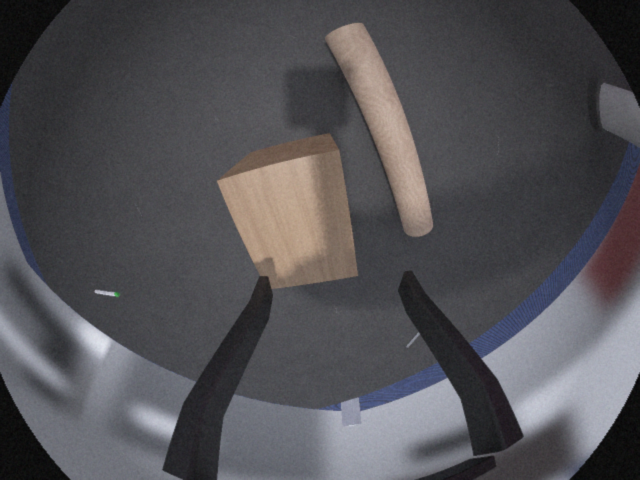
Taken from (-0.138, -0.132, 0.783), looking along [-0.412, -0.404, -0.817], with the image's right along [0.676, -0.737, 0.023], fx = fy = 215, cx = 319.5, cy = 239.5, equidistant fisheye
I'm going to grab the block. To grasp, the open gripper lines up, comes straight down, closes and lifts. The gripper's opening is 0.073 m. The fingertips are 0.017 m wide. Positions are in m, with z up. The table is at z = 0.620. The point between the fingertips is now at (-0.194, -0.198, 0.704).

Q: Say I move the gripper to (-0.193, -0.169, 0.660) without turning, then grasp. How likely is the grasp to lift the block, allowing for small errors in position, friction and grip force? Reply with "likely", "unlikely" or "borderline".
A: likely

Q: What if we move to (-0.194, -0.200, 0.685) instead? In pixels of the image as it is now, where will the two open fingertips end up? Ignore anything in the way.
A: (276, 265) and (393, 262)

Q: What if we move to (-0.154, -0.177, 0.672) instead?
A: (289, 187) and (416, 187)

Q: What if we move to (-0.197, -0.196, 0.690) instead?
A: (268, 270) and (389, 267)

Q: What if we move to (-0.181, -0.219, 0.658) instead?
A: (313, 243) and (409, 240)
